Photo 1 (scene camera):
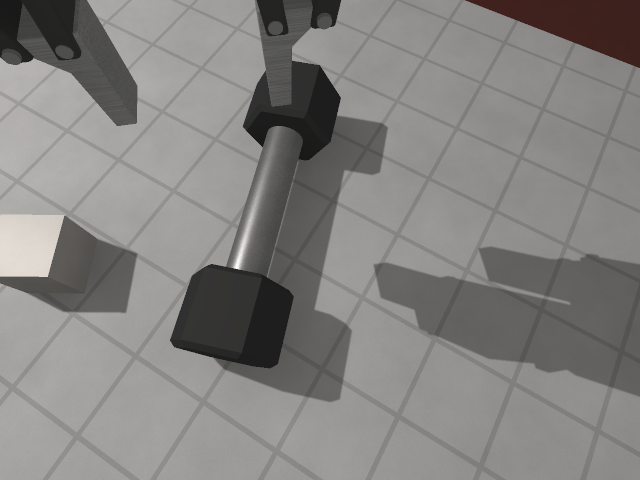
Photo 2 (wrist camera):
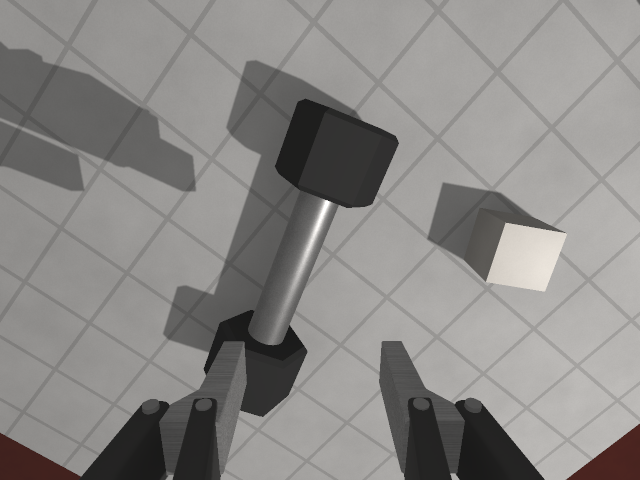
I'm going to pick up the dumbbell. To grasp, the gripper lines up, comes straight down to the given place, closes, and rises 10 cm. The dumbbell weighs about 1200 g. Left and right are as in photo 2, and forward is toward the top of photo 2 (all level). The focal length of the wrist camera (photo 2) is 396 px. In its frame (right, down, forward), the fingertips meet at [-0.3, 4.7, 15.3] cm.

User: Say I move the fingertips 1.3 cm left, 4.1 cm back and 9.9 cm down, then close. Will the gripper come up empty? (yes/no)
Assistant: yes

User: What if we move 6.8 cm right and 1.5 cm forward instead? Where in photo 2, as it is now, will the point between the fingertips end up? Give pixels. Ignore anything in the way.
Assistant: [493, 327]

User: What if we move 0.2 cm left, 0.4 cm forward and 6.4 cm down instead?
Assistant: [310, 284]

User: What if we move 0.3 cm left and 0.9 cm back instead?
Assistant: [305, 382]

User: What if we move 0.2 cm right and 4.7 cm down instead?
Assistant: [317, 306]
